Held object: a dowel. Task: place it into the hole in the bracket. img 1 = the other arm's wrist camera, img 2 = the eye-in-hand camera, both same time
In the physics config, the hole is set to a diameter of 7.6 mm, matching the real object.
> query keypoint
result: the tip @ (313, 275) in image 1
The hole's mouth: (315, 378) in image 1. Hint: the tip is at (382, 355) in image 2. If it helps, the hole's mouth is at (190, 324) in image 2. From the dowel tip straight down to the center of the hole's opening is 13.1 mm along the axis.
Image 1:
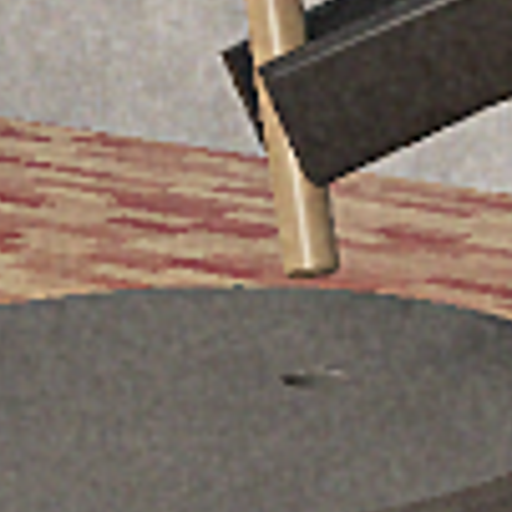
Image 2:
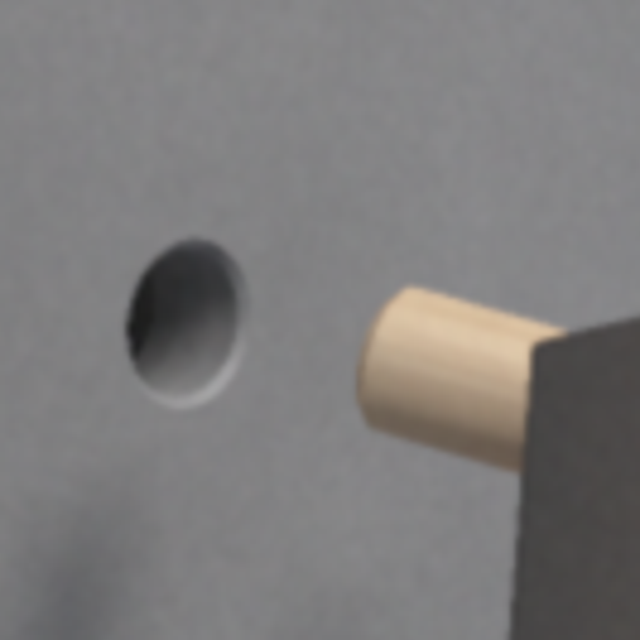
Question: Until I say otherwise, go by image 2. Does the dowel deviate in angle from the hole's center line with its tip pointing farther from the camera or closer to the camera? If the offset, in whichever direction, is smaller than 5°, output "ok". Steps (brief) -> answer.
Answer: If it were straight, the dowel would be seen about 50° from end-on
It's seen about 69° from end-on
Its rear end leans 69 - 50 = 19° farther from the camera, so its tip points closer to the camera
Final answer: closer

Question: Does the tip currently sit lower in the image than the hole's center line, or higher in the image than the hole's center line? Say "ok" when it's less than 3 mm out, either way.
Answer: ok

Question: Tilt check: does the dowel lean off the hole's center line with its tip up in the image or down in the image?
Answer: up
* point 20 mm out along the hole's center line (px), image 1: (308, 217)
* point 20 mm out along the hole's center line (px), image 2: (510, 385)
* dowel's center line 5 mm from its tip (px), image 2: (481, 385)
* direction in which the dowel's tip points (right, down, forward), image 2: [-0.94, -0.28, 0.22]
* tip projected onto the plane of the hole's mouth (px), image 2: (179, 317)
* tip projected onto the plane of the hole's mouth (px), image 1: (317, 379)
